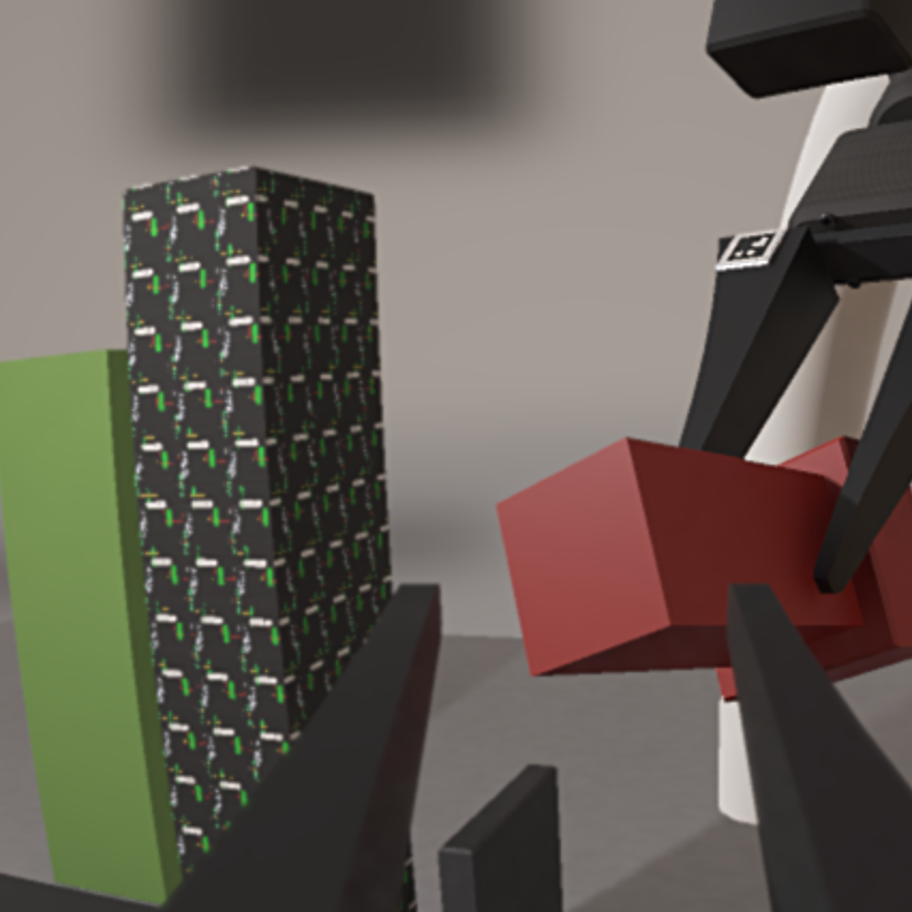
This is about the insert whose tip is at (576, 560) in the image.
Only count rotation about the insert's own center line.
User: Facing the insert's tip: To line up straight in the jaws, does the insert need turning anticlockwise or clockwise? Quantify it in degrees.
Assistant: Clockwise, 20°

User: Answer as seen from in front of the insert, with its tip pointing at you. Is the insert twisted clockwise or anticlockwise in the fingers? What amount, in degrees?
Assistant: Anticlockwise, 20°

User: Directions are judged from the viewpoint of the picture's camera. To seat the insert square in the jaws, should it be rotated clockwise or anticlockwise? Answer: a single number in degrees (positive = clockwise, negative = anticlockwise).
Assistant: 20

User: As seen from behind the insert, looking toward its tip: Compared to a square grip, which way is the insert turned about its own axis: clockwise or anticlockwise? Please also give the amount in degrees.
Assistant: Clockwise, 20°
